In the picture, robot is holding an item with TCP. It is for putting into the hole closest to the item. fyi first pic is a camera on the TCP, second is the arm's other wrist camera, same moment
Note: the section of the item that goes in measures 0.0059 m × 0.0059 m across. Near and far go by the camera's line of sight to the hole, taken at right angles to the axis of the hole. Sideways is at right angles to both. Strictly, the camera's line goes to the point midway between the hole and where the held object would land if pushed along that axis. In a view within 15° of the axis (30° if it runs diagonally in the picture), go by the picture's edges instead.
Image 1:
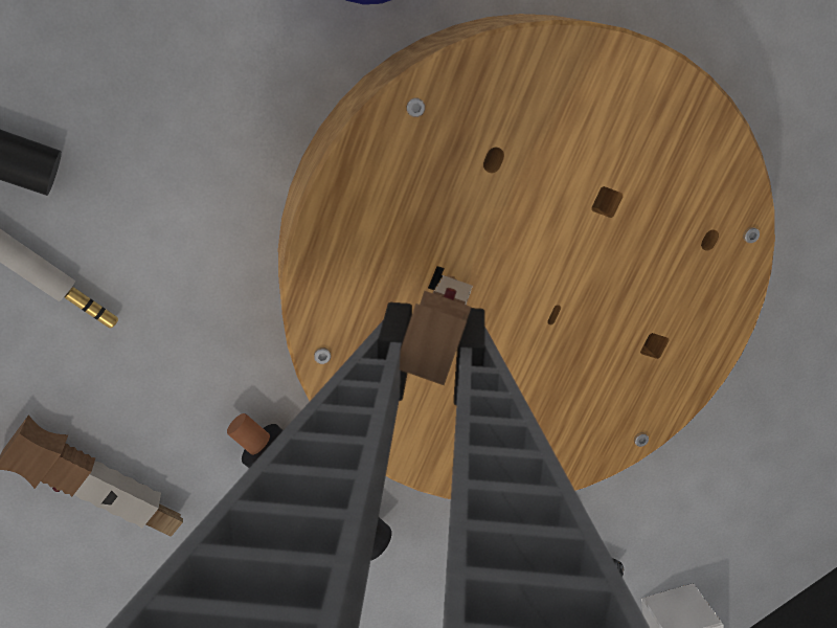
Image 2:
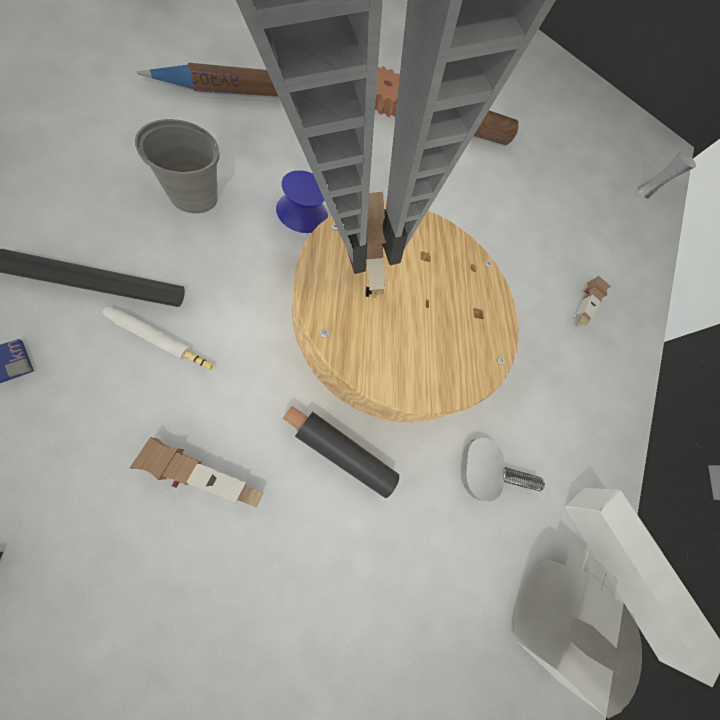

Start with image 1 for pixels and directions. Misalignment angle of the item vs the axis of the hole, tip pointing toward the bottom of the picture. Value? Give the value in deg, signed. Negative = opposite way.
10.3
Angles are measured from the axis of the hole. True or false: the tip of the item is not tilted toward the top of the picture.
True
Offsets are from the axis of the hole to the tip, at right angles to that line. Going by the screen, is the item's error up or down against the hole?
The error is down on the screen.
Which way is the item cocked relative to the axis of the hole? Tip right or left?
Right
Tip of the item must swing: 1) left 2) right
1
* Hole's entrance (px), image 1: (443, 280)
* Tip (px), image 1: (455, 289)
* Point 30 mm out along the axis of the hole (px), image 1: (475, 331)
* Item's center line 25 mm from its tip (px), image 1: (444, 312)
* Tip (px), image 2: (378, 293)
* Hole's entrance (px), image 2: (371, 292)
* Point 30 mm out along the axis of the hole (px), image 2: (392, 253)
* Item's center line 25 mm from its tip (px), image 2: (375, 257)
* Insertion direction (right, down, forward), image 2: [-0.26, 0.34, 0.91]
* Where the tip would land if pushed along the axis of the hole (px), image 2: (377, 294)
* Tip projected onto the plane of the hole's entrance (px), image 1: (454, 287)
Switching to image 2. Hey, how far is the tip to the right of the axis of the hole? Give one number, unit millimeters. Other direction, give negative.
3.2
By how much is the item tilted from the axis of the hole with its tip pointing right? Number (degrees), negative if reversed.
20.8
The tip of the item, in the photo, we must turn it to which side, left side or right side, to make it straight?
left
